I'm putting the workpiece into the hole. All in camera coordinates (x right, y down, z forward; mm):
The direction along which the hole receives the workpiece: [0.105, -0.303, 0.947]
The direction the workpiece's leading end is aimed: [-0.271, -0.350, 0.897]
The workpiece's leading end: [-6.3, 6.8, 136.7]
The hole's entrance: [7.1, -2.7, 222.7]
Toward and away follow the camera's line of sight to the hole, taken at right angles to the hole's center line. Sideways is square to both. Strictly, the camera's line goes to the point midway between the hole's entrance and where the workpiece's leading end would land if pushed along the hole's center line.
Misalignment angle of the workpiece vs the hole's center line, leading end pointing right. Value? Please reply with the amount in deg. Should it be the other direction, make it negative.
-22
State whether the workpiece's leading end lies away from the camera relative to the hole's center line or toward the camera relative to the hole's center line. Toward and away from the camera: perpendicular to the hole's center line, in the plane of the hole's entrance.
Toward
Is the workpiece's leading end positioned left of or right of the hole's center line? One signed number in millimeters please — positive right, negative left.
-9
